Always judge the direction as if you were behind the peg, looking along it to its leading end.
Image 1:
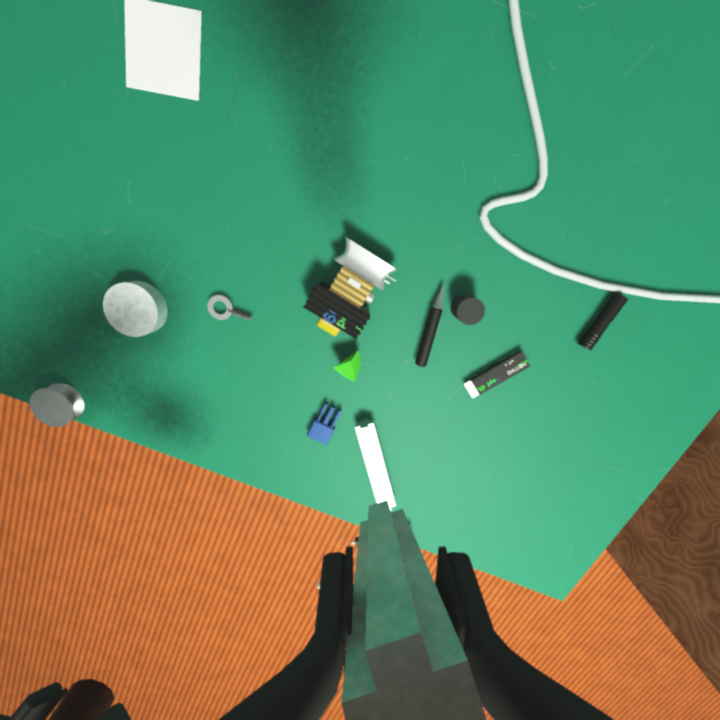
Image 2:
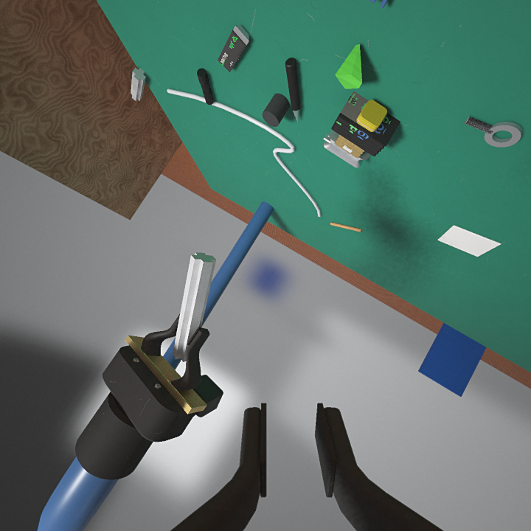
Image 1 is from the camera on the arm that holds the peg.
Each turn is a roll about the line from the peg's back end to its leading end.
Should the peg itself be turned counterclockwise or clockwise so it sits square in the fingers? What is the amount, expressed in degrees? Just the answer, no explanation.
Clockwise, 17°
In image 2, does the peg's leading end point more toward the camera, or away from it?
Toward
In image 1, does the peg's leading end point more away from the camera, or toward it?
Away
